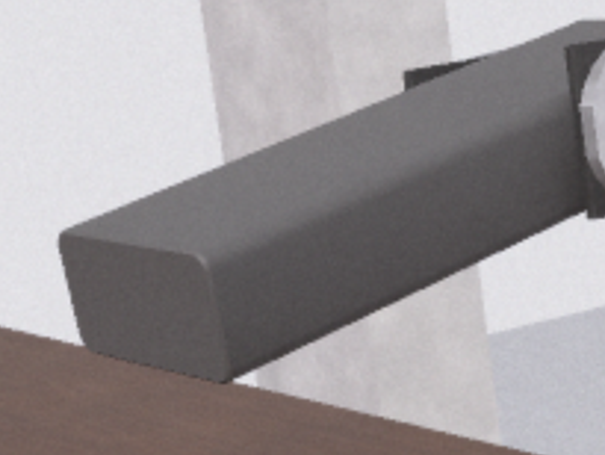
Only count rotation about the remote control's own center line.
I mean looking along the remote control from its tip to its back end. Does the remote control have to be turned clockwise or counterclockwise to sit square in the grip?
Counterclockwise

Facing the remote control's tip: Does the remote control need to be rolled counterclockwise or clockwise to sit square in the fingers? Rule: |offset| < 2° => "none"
Counterclockwise

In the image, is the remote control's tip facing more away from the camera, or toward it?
Toward
